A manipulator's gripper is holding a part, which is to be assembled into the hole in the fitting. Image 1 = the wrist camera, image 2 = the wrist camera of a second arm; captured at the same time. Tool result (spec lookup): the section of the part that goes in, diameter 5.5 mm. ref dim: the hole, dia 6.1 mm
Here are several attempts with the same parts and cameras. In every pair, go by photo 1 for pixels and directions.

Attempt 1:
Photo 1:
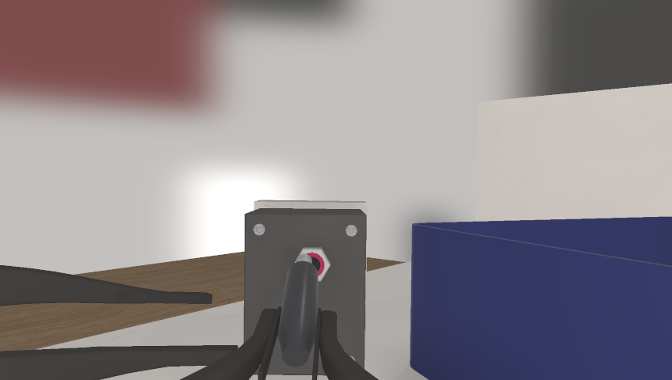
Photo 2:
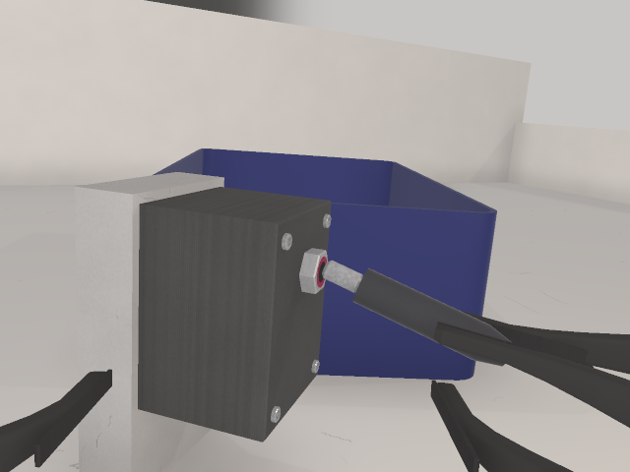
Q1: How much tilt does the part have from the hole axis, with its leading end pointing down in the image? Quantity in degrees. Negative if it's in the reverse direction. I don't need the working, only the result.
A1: -17.1
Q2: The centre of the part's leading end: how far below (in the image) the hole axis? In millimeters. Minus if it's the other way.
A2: -2.1
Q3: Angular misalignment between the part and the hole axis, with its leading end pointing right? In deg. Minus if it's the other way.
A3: -0.9
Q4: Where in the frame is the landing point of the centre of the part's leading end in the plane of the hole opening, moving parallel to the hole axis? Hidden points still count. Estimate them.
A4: (304, 259)

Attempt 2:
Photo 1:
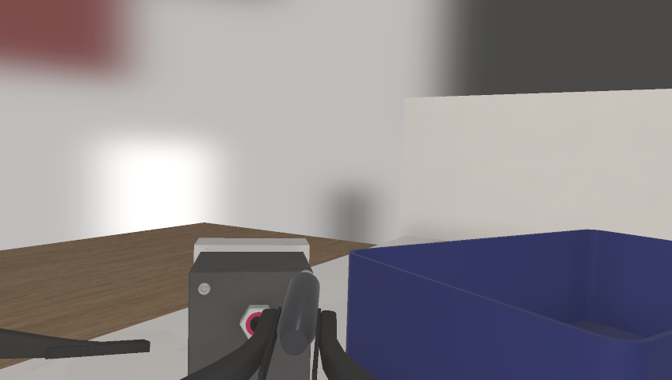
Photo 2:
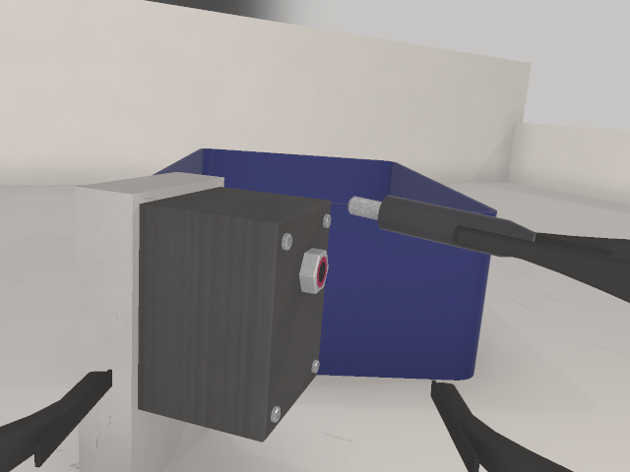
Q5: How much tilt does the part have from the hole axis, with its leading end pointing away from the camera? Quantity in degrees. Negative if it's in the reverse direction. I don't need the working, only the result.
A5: -1.8
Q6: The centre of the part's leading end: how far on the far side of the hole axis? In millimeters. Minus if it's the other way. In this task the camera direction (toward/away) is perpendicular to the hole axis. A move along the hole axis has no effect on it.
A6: -14.0
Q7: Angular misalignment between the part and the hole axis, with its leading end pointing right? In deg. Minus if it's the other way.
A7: 9.4
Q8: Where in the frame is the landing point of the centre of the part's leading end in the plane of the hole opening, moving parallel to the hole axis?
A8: (305, 275)

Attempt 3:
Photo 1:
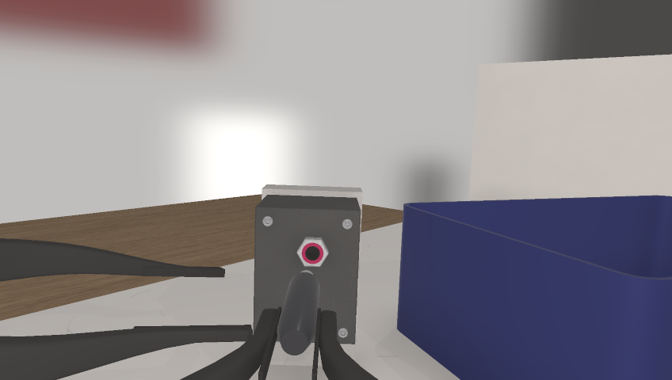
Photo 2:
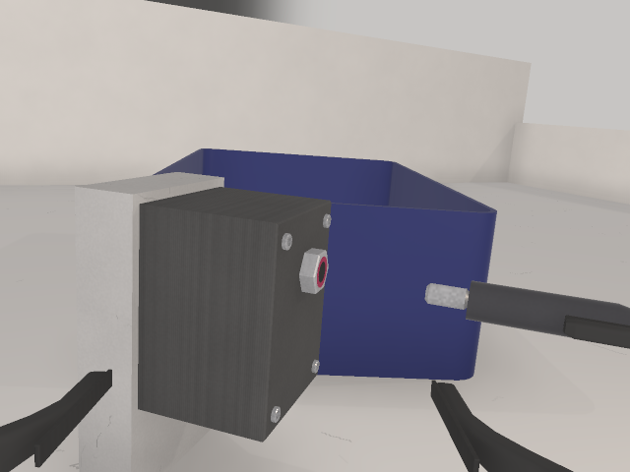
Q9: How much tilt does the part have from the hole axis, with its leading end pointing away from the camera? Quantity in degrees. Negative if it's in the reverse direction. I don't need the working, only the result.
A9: 0.0
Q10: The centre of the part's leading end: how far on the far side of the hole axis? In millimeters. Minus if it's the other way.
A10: 0.9
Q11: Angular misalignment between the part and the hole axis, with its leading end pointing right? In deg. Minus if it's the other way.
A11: 0.0
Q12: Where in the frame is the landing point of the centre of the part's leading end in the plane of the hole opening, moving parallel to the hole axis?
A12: (310, 255)

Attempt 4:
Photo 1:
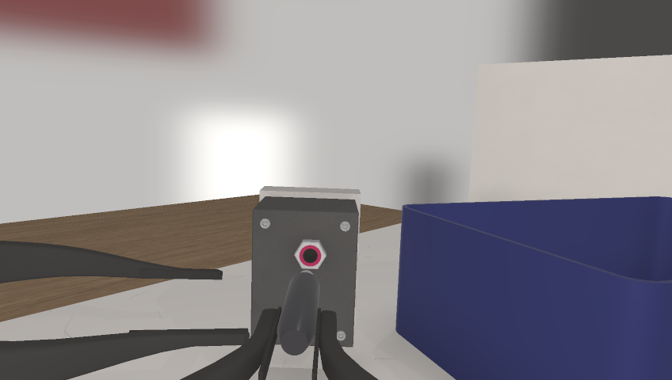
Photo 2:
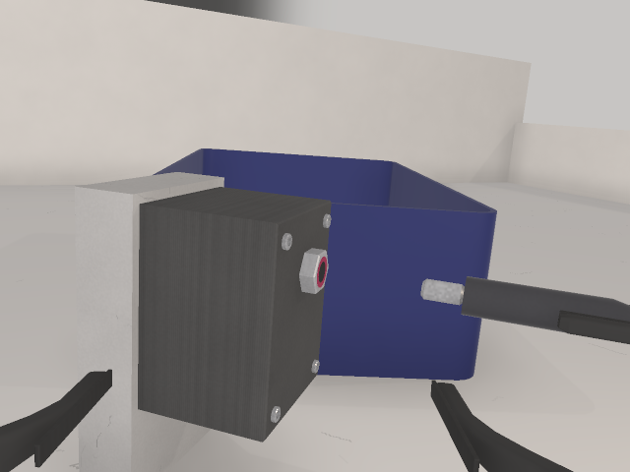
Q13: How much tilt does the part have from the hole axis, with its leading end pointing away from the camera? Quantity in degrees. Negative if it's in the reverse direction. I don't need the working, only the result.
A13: 0.0
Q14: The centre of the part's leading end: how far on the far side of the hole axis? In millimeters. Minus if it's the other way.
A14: 0.0
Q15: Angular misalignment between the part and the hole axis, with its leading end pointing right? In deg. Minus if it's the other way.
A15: 0.0
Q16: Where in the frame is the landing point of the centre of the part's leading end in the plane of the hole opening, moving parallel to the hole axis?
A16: (310, 255)

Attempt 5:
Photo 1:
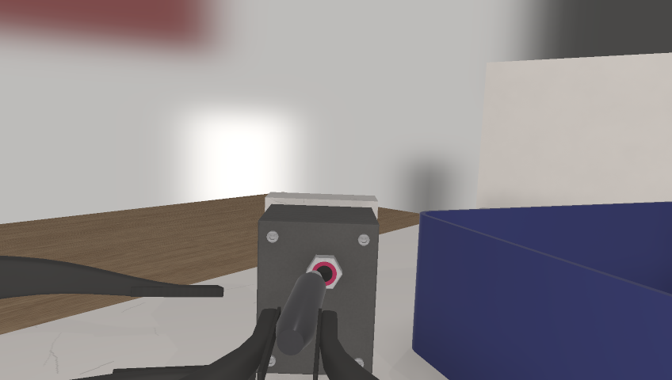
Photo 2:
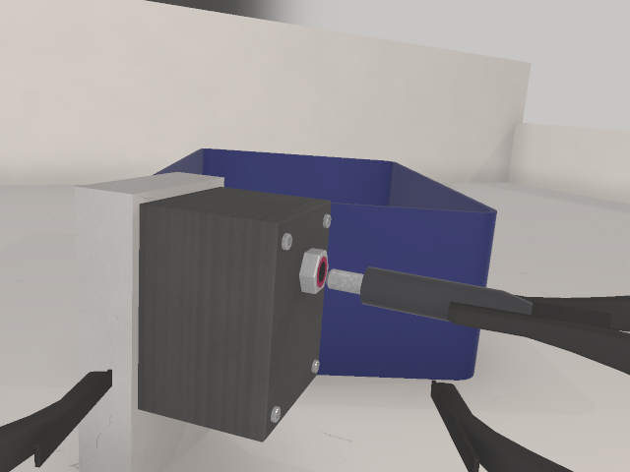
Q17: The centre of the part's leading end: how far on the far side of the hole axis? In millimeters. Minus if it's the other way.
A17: 0.6
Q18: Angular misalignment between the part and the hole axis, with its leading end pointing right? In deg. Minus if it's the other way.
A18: 4.2
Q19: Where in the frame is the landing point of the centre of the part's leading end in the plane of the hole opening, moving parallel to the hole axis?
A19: (314, 274)
